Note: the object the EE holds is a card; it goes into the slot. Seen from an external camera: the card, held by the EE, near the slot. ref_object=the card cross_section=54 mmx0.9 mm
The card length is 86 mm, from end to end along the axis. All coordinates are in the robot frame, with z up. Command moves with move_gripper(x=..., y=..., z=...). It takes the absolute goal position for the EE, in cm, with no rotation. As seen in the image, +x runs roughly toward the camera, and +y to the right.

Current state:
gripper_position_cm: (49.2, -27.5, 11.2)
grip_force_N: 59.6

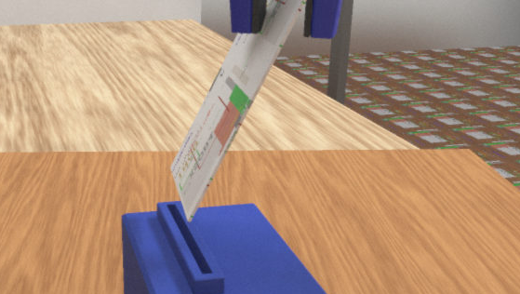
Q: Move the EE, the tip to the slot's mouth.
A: move_gripper(x=49.8, y=-27.3, z=9.9)
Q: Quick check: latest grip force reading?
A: 59.6 N
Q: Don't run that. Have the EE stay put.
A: move_gripper(x=49.2, y=-27.5, z=11.2)
